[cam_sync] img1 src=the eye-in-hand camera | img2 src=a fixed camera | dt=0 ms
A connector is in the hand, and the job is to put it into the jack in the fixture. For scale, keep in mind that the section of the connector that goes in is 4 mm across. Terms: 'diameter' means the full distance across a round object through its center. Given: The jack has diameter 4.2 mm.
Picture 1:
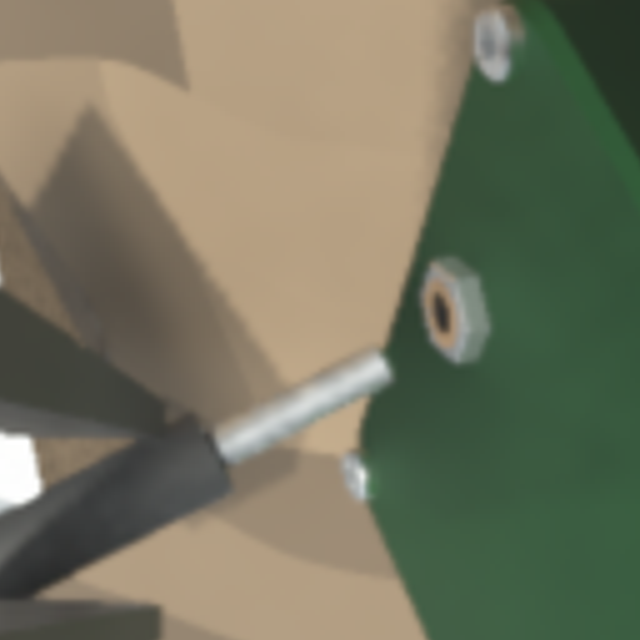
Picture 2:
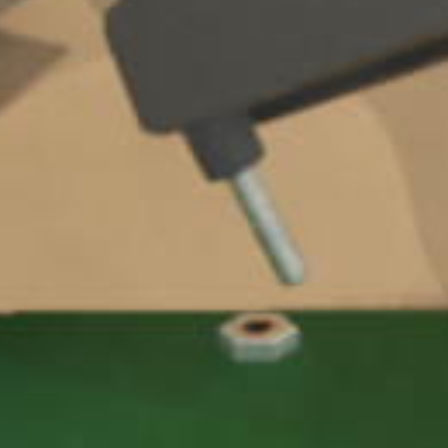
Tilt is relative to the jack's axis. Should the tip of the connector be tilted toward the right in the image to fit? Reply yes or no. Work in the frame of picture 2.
no
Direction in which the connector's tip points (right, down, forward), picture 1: [0.88, -0.46, -0.09]
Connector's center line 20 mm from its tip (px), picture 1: (195, 460)
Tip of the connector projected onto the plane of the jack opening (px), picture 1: (487, 336)
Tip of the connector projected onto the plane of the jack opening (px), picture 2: (300, 352)
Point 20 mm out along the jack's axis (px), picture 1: (251, 357)

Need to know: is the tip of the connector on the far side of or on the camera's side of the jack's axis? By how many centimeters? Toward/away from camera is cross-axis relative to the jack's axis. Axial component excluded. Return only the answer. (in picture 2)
0.8 cm to the camera's side

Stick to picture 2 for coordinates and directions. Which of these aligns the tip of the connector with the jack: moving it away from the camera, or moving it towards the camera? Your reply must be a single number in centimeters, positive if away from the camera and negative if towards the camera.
0.8
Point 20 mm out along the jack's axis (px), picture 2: (248, 186)
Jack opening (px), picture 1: (441, 313)
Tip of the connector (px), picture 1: (388, 359)
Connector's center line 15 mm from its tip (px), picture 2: (245, 183)
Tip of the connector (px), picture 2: (296, 280)
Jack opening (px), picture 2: (257, 327)

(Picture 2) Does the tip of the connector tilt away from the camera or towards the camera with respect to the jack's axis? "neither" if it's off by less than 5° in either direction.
neither
